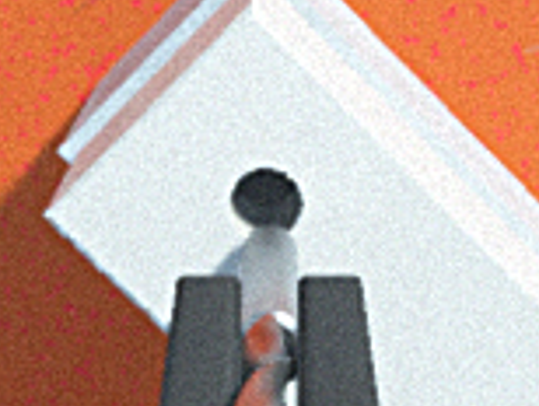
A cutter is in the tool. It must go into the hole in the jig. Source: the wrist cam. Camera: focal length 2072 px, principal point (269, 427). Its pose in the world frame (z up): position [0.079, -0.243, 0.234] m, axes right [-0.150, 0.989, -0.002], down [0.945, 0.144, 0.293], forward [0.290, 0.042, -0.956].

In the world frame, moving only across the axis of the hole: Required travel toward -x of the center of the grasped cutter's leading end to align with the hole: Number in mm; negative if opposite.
3.3

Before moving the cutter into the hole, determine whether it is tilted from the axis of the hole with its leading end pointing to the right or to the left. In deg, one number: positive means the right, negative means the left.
-0.1

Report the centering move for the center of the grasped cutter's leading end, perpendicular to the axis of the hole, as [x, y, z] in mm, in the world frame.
[-3.3, -0.8, 0.0]

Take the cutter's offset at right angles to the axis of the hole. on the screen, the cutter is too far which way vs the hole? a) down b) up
a

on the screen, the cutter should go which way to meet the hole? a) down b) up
b

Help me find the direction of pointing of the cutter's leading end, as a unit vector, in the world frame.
[-0.04, -0.01, -1.00]

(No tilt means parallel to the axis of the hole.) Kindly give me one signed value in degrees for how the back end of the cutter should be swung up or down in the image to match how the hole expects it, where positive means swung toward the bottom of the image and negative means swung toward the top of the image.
-2.3°

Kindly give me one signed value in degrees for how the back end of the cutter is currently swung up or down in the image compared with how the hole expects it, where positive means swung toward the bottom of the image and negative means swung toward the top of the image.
+2.3°

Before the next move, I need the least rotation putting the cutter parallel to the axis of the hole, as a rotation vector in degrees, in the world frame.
[0, -2, 0]
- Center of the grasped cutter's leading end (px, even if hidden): (269, 250)
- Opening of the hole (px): (265, 204)
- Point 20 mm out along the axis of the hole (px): (264, 261)
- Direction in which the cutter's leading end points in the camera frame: [0.00, -0.33, 0.94]

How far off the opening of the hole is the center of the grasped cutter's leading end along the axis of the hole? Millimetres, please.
Can't tell exactly from nearly end-on: roughly 0 to 15 mm. A look from the side would help.
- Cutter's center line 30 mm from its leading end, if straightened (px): (268, 353)
